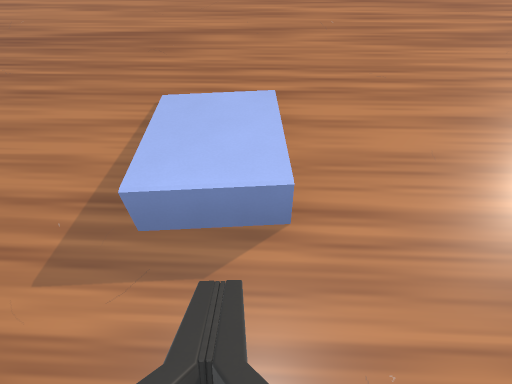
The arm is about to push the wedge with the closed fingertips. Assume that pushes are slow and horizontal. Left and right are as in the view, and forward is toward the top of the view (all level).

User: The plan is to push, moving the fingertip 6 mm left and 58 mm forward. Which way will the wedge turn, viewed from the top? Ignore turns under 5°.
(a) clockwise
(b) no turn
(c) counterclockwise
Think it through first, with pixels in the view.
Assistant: The push goes from [222, 318] to [214, 161].
In the view, it goes mostly up.
The center of mass is at [214, 156]. Projected to the push's height, it's at [212, 143].
The push's line passes through the center of mass.
Pushing up, through the center of mass, slides it with almost no turn.
Answer: b

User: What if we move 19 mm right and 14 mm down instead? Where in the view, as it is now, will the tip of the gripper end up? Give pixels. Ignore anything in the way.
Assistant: [291, 333]
